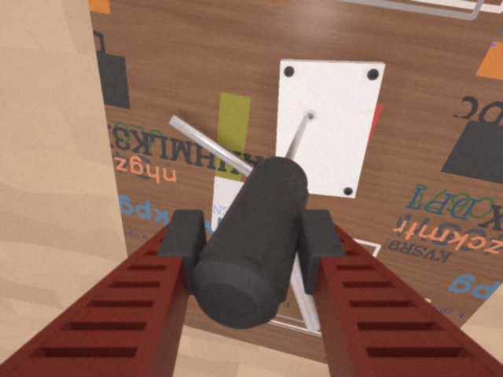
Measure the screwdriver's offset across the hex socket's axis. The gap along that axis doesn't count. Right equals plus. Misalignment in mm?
-2.5 mm
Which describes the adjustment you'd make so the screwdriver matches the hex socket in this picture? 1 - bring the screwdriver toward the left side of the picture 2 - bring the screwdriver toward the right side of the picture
2
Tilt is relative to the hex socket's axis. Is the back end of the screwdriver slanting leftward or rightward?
It slants leftward.
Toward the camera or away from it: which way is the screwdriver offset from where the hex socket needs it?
Toward
